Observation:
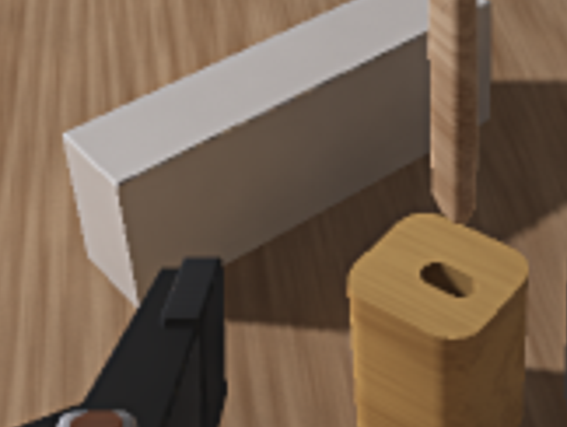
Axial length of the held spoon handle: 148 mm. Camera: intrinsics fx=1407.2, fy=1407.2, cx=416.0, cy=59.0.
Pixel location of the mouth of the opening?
(448, 279)
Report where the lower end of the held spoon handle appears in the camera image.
(454, 213)
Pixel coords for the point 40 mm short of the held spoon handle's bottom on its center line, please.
(453, 39)
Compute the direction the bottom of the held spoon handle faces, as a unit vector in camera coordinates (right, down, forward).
[0.02, 0.81, 0.58]
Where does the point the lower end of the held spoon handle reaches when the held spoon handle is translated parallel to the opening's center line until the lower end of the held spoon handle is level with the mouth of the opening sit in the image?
(454, 275)
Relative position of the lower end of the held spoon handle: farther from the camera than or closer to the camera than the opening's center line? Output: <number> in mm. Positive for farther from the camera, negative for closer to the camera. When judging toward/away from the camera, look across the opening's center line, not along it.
+1
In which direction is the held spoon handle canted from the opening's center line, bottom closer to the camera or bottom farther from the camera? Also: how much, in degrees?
0 degrees
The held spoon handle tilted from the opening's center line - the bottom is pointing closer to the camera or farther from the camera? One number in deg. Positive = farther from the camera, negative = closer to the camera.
0
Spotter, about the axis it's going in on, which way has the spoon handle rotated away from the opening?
Clockwise
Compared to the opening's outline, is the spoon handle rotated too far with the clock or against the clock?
with
